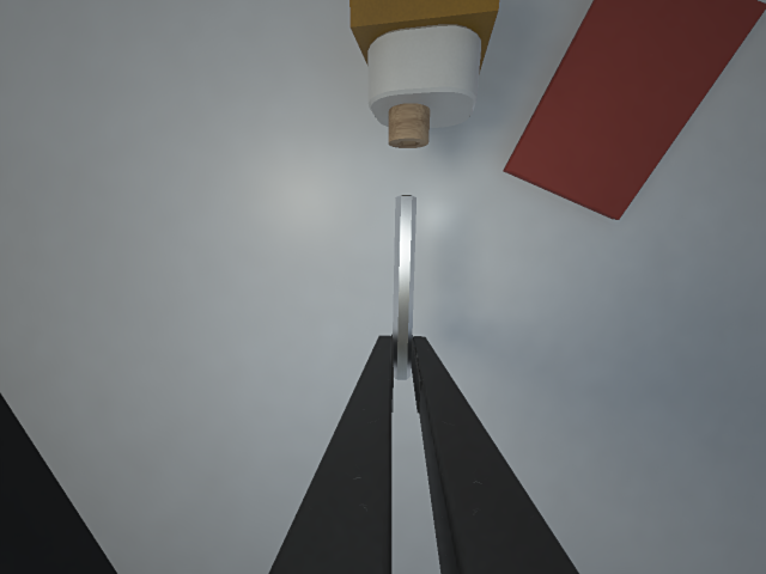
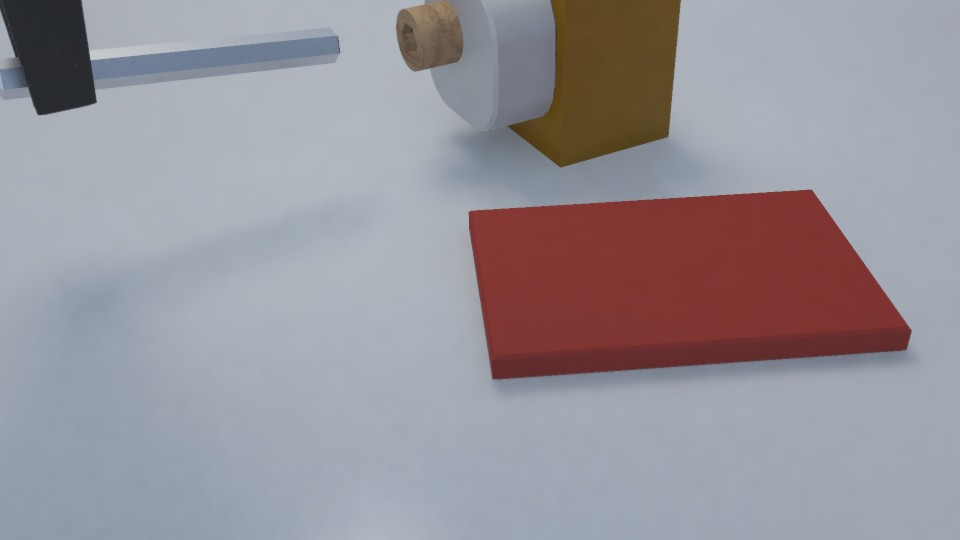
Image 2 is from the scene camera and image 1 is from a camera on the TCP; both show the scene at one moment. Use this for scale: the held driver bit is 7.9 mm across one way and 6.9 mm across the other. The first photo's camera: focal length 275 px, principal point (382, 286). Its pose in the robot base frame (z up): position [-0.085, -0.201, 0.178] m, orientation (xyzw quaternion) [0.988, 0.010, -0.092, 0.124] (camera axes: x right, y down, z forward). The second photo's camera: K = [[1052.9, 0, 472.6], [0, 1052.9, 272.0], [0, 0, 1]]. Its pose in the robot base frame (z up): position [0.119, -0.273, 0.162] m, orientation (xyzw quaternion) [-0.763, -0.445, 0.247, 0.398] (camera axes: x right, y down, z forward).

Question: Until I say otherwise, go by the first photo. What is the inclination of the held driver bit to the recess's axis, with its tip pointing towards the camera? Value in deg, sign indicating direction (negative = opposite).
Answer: -6.5
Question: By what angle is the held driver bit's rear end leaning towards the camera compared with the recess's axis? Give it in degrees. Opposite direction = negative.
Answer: 6.5
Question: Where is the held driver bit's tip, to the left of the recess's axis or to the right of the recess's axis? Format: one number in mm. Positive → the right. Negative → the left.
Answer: -0.2
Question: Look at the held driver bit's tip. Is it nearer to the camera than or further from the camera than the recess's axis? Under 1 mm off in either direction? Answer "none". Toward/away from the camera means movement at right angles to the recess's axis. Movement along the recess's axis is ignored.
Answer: Nearer
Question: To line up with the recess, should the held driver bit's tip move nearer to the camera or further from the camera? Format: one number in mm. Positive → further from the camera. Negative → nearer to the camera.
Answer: 2.8
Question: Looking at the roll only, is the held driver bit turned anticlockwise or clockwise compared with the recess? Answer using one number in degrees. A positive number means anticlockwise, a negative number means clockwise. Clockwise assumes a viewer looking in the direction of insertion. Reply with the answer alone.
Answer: -8.9
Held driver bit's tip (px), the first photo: (406, 196)
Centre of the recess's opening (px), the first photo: (408, 143)
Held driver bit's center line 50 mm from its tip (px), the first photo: (402, 326)
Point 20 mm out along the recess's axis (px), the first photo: (406, 200)
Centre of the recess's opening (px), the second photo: (409, 40)
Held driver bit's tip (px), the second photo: (334, 45)
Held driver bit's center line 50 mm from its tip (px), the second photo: (108, 68)
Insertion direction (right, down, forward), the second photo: [0.88, -0.28, 0.38]
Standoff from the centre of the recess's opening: 18.6 mm
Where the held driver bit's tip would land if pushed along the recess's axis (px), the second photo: (408, 29)
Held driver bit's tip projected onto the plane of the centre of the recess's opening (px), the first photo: (407, 141)
